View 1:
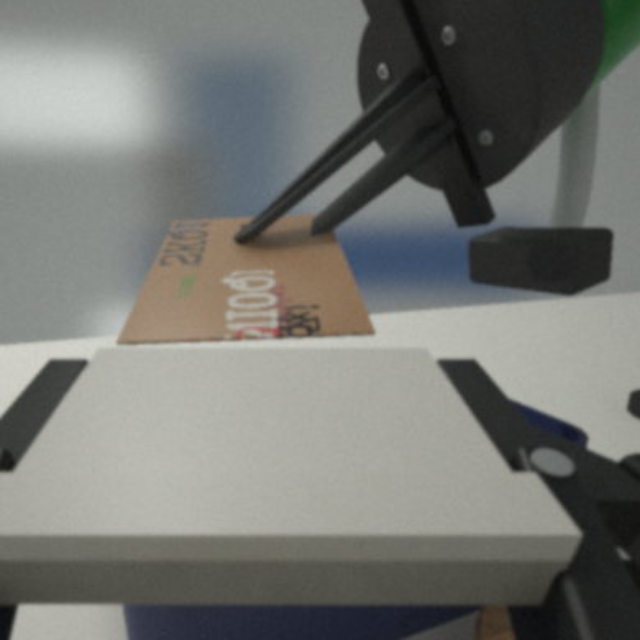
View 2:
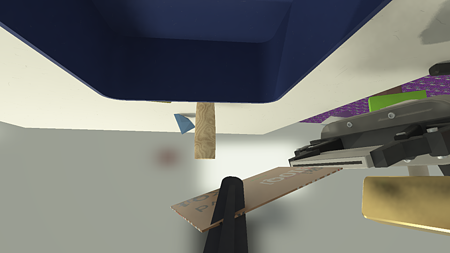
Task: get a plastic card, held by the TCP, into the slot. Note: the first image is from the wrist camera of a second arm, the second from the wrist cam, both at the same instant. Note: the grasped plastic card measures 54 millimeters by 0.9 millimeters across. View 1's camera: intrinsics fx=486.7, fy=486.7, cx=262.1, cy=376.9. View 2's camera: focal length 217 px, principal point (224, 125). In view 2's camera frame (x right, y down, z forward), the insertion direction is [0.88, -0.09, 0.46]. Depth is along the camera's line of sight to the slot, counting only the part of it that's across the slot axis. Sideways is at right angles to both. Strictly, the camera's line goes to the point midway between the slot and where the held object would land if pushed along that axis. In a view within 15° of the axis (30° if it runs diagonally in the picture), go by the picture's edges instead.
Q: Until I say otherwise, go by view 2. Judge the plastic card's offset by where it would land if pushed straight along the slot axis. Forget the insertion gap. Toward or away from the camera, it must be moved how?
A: Toward the camera
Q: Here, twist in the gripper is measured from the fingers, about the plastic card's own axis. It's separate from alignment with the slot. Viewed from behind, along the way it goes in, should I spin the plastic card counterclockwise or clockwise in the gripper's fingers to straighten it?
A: clockwise
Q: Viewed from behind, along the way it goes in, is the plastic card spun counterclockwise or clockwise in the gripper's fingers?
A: counterclockwise
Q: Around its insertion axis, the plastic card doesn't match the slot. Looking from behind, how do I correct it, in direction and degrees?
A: Counter-clockwise by 2°
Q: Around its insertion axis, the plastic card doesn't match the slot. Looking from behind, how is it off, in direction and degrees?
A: Clockwise by 2°
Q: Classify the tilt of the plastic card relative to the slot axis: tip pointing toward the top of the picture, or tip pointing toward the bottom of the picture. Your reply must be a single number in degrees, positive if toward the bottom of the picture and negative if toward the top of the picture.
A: -5
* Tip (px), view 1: (245, 339)
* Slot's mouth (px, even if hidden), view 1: (262, 364)
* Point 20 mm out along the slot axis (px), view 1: (262, 323)
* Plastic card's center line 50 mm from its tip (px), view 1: (249, 254)
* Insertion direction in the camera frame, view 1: [0.00, 0.48, -0.88]
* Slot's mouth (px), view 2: (321, 164)
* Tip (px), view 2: (305, 167)
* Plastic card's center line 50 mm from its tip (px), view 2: (243, 192)
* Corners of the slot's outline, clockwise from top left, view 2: (293, 164), (360, 160), (361, 163), (293, 167)
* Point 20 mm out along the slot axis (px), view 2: (300, 169)
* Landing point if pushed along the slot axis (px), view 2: (317, 164)
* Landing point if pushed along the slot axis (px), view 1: (243, 364)
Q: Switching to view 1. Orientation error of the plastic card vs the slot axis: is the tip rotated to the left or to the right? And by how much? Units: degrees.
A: Right, 1°
